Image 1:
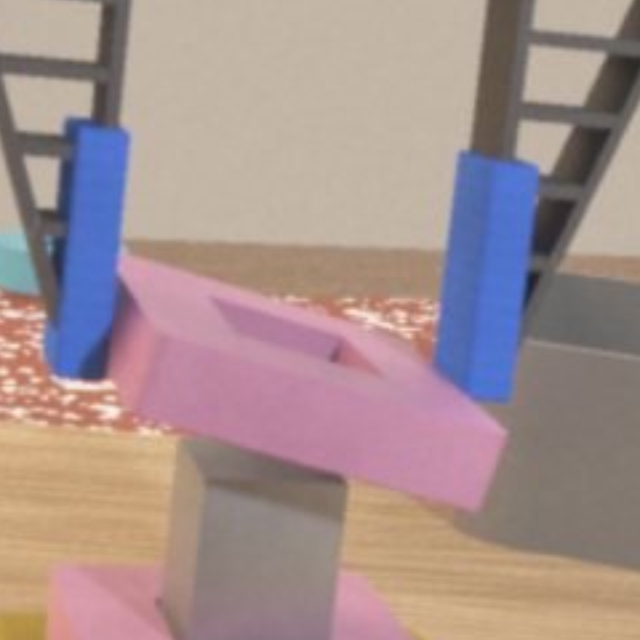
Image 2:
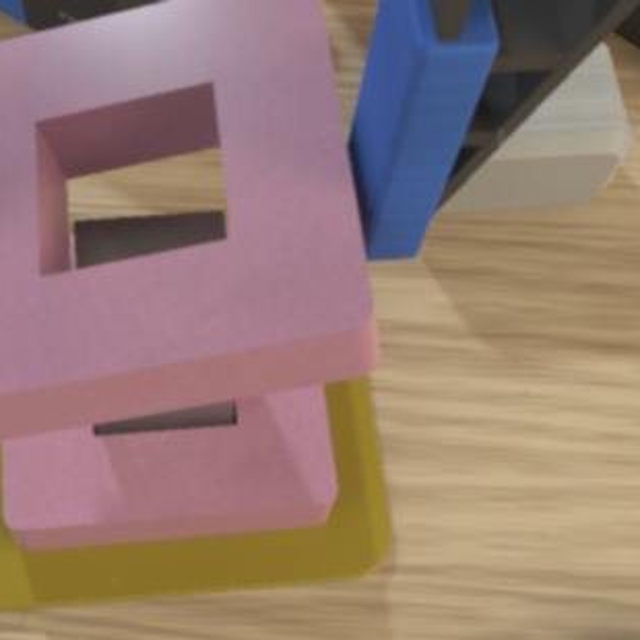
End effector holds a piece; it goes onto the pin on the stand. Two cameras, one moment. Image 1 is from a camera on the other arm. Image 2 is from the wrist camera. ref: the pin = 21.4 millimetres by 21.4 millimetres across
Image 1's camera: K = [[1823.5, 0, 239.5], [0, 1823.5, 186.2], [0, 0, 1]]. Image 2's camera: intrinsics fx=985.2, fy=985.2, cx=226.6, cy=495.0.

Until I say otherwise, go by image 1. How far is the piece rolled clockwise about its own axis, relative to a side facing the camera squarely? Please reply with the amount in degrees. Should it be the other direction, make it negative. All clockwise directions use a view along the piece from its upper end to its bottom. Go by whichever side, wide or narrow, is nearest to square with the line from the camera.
-18
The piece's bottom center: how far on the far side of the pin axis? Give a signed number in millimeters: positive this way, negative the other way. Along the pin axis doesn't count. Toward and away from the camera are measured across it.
-2
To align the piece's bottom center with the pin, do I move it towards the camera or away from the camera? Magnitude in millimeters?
away, 2 mm
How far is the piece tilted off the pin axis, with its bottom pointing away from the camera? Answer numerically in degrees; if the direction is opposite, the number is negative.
-1
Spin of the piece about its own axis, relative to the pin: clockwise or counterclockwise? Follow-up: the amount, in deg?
0°
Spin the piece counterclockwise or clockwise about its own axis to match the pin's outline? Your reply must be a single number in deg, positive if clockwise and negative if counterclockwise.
0
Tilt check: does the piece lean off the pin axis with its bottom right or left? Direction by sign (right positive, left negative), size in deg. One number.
-13
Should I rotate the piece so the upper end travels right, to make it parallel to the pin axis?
no
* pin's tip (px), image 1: [260, 459]
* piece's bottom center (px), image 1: [267, 409]
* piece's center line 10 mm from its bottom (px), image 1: [289, 346]
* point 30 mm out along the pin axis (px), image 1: [282, 262]
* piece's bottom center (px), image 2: [154, 233]
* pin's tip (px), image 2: [154, 281]
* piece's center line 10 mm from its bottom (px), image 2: [132, 186]
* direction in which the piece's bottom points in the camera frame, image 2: [0.20, 0.33, 0.92]
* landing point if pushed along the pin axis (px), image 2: [156, 267]
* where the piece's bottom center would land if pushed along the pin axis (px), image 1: [261, 463]
